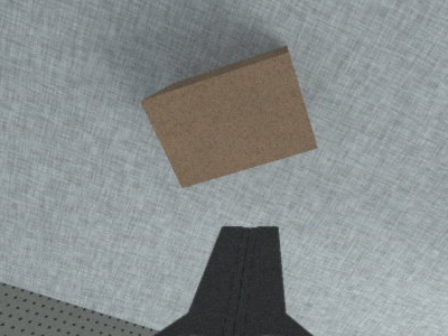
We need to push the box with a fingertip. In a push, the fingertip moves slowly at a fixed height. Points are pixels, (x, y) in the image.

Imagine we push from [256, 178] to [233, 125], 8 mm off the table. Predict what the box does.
It slides, and turns clockwise by about 20° (seen from above).
